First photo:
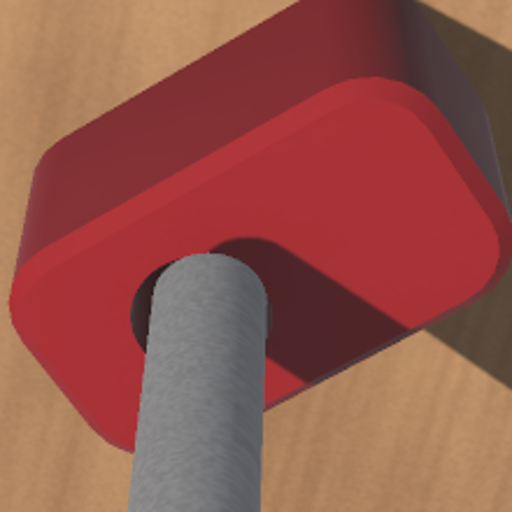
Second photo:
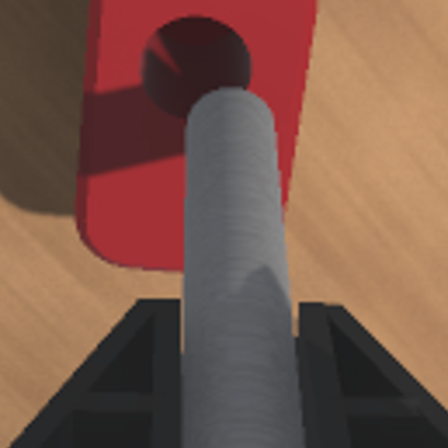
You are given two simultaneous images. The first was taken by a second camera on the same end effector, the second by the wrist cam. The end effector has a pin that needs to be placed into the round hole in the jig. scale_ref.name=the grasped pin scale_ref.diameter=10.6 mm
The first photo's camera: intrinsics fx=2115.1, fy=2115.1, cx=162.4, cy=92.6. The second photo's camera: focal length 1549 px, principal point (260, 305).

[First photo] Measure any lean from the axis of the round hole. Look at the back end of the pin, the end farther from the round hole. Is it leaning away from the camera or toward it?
Away
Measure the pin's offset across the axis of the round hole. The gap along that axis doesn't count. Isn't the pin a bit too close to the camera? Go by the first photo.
Yes
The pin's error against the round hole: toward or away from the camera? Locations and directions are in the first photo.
Toward
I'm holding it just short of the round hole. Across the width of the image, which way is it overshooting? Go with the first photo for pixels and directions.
To the right.
